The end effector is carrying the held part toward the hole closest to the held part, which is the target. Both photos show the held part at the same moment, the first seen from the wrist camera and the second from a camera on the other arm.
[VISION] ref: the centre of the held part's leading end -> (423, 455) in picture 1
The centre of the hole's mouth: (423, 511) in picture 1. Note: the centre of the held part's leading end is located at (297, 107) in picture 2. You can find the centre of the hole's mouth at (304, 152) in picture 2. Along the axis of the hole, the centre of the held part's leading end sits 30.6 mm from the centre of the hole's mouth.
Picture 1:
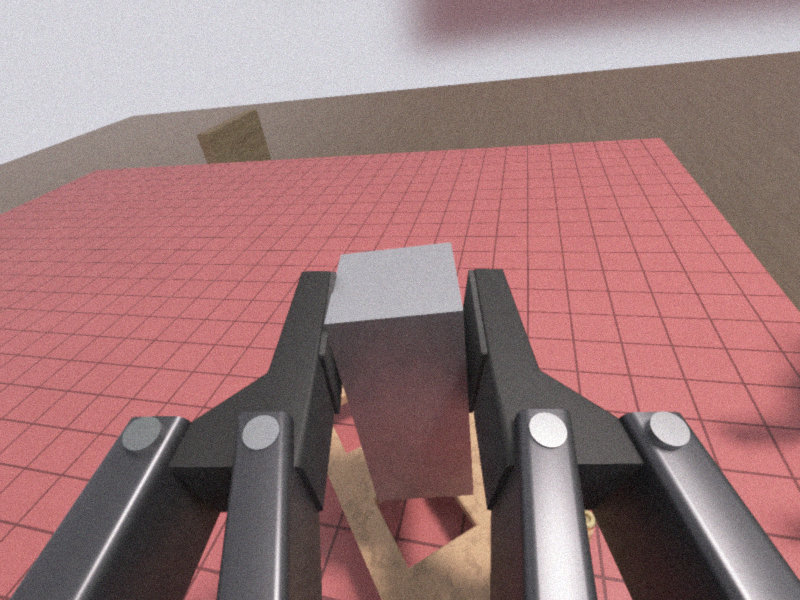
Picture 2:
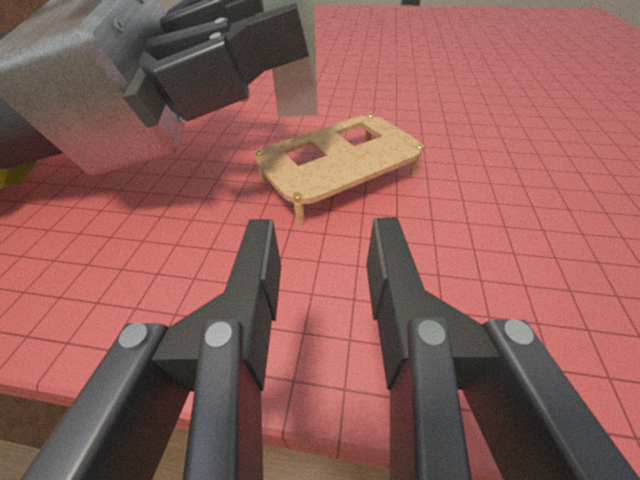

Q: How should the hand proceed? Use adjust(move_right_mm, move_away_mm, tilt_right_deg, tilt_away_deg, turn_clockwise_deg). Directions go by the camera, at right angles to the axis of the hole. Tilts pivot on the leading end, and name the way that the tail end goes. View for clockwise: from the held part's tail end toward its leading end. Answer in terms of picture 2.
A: adjust(2.4, 2.8, 0, 0, -28)

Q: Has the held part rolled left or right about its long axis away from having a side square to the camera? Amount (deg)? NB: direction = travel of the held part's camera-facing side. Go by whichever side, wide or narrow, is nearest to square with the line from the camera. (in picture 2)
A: left, 1°

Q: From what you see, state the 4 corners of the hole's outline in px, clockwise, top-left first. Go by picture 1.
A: (374, 499), (435, 464), (476, 524), (408, 567)

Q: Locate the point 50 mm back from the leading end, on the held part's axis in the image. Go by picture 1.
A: (395, 288)

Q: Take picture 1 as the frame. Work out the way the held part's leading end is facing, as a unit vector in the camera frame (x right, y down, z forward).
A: [0.13, 0.80, 0.58]

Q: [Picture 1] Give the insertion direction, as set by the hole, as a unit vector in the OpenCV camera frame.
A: [0.13, 0.80, 0.58]

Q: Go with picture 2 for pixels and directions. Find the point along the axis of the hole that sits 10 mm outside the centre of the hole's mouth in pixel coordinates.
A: (303, 138)

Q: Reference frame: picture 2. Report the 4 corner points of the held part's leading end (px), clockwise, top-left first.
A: (279, 100), (315, 98), (317, 115), (278, 117)

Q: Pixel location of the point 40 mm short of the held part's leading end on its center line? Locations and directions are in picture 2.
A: (291, 23)

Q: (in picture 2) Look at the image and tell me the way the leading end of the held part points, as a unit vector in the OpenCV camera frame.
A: [0.03, 0.68, 0.74]

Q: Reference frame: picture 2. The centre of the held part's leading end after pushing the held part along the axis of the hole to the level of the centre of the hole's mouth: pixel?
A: (301, 154)

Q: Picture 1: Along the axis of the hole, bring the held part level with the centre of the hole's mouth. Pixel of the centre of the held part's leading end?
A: (433, 518)
